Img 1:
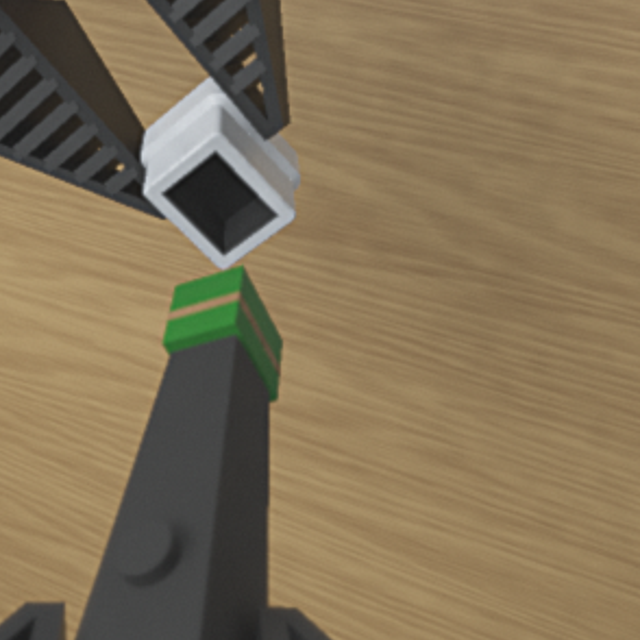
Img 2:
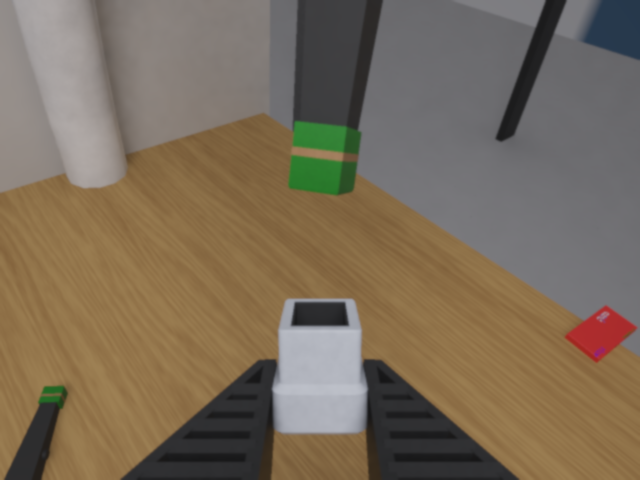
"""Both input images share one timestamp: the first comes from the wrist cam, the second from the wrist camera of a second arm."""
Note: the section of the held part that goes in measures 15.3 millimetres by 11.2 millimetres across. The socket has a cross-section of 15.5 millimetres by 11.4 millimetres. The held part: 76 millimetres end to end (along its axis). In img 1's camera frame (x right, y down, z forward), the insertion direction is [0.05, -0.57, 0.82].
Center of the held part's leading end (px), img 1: (230, 310)
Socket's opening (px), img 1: (220, 204)
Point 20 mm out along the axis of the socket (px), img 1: (218, 265)
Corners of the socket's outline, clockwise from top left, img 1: (165, 194), (215, 154), (274, 215), (224, 252)
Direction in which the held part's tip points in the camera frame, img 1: [0.14, -0.63, 0.77]
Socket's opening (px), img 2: (319, 313)
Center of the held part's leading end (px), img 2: (322, 190)
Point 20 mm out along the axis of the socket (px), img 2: (319, 227)
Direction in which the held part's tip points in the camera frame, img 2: [-0.12, 0.97, 0.19]
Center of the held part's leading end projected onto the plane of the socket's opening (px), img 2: (322, 307)
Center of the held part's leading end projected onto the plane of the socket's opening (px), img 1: (230, 220)
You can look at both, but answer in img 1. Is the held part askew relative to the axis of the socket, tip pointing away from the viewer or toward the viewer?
Toward
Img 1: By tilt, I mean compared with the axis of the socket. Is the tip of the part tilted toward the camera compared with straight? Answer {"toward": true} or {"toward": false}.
{"toward": true}
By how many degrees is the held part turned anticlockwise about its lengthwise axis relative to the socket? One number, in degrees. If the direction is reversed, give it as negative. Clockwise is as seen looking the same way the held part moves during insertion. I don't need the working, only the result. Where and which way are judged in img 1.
-16.8
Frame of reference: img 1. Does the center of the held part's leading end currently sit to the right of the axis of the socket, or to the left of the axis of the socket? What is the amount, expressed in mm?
Right, 1.9 mm
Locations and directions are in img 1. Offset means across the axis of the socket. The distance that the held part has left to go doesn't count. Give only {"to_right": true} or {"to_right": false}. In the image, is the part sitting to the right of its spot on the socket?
{"to_right": true}
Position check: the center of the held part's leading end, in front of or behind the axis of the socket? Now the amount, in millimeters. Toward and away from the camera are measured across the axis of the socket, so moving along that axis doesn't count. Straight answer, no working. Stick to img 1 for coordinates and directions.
Behind, 3.0 mm
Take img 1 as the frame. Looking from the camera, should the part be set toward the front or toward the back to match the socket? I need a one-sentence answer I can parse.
It should be set toward the front.
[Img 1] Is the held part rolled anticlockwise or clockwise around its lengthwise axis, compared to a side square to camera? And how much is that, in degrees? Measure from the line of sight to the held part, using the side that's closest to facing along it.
Anticlockwise, 31.0°
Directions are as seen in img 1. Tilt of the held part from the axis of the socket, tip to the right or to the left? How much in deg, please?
Right, 5.3°
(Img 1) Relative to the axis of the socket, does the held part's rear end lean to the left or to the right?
Left
